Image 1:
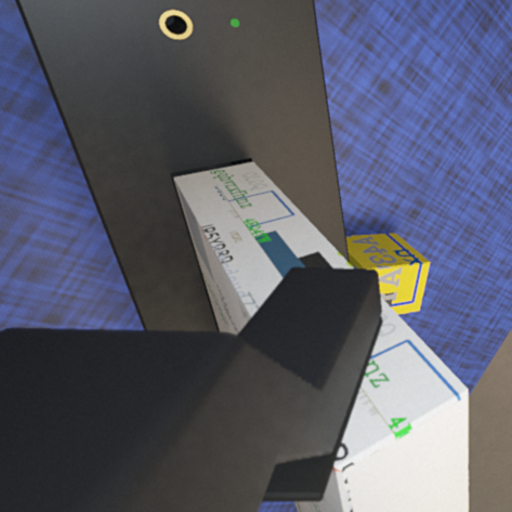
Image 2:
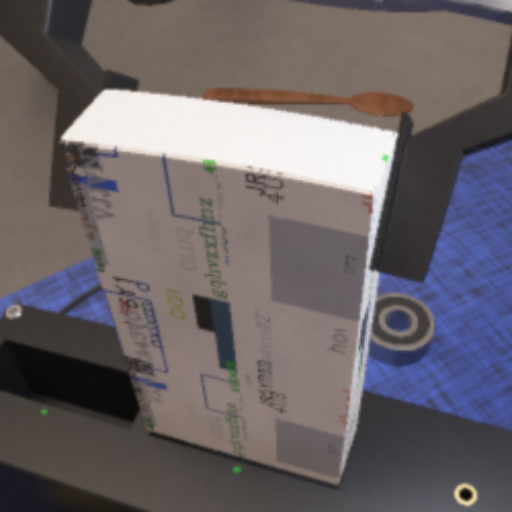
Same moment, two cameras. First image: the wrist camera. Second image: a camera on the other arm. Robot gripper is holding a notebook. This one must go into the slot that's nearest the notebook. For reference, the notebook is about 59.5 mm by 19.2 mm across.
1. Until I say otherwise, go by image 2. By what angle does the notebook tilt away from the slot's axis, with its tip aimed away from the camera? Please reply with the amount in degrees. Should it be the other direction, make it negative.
0
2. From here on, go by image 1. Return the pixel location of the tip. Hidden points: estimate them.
(238, 260)
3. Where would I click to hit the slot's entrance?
(236, 257)
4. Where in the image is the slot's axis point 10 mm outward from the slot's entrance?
(245, 272)
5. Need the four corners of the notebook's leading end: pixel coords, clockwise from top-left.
(175, 177), (250, 162), (286, 325), (227, 348)
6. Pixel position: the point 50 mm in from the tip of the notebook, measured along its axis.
(296, 355)
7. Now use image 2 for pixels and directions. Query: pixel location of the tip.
(251, 430)
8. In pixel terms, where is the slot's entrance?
(251, 434)
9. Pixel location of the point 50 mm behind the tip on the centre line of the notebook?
(241, 323)
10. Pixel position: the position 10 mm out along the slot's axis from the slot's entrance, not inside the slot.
(249, 417)
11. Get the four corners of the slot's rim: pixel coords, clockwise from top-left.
(173, 384), (356, 433), (338, 490), (148, 435)
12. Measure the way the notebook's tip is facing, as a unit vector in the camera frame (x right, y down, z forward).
[0.03, 0.51, 0.86]
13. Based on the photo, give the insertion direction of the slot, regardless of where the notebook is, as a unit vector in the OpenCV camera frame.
[0.03, 0.51, 0.86]
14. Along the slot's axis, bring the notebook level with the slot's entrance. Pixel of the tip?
(251, 434)
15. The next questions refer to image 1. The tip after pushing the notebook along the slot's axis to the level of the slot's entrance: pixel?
(236, 257)
